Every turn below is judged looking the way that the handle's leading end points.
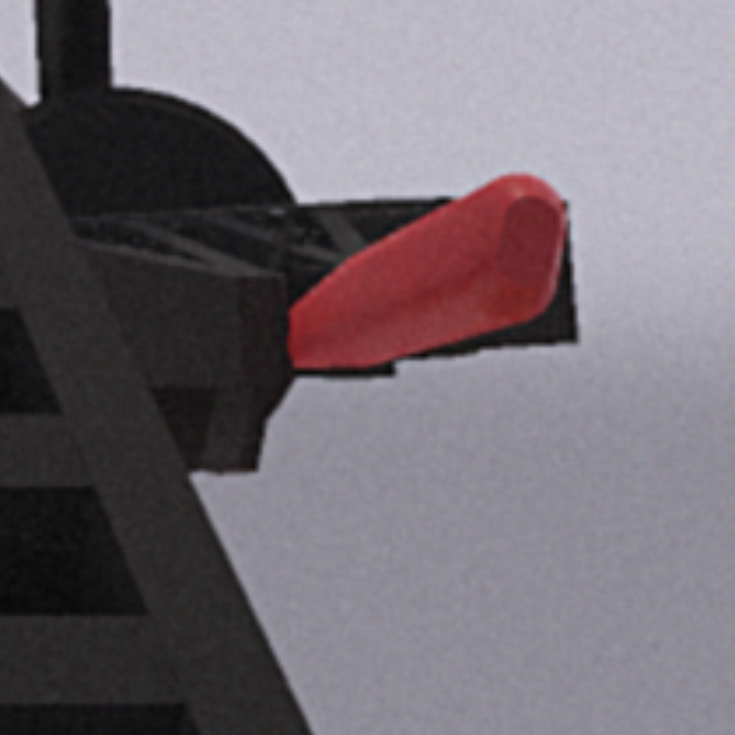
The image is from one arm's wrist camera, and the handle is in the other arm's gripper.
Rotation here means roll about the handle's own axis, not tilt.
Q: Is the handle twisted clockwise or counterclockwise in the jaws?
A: Counterclockwise
